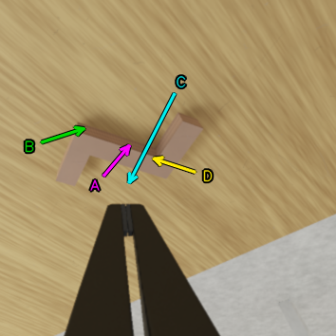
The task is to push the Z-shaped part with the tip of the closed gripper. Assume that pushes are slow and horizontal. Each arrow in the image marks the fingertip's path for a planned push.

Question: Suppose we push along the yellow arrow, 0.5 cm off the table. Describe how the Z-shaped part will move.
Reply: It slides along with almost no turn.
